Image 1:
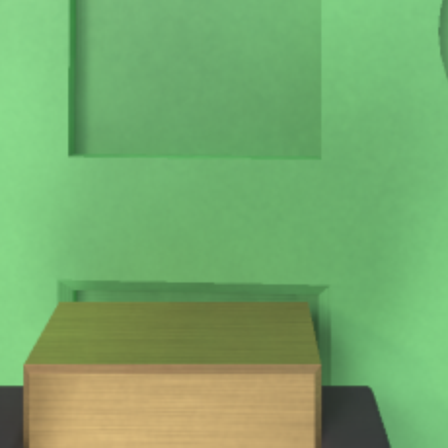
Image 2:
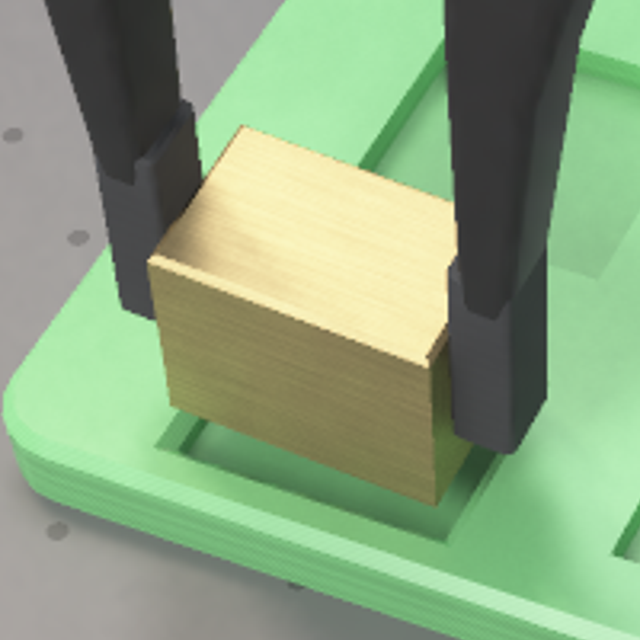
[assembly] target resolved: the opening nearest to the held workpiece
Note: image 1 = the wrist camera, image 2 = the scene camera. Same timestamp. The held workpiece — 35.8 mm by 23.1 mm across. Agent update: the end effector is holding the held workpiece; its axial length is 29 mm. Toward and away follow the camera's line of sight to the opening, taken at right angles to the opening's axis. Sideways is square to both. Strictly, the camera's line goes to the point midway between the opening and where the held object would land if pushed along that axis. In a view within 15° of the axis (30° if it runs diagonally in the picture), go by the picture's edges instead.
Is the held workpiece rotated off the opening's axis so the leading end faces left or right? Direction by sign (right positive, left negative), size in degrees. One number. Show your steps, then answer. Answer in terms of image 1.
Leading end at [183, 380]
20 mm back along its center line: [176, 434]
If it were straight, that would be at [163, 429]
The difference has a component of 14.0 px right
At about 7.89 px/mm, that's 14.0 / 7.89 = 1.8 mm
Its rear end leans asin(1.8 / 20) = 5° that way, so its leading end points left
Final answer: -5
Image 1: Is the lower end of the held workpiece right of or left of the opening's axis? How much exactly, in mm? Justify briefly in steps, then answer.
Leading end at [183, 380], opening at [192, 378]
Gap along the axis ≈ 3.3 mm
Pushed straight in, it lands at [186, 373]
Its miss has a component of 7.5 px left
Scale that way ≈ 6.82 px/mm
Offset = 7.5 / 6.82 = 1.1 mm
Final answer: Left, 1.1 mm
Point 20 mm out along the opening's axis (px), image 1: [173, 425]
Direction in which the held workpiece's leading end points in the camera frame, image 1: [0.00, 0.00, 1.00]
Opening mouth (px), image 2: [352, 415]
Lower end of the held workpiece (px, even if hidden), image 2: [345, 391]
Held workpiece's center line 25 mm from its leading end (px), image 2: [334, 260]
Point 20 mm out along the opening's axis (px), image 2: [333, 305]
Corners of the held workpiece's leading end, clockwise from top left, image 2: [261, 283], [508, 376], [433, 504], [180, 407]
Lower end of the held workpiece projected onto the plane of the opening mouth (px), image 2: [348, 409]
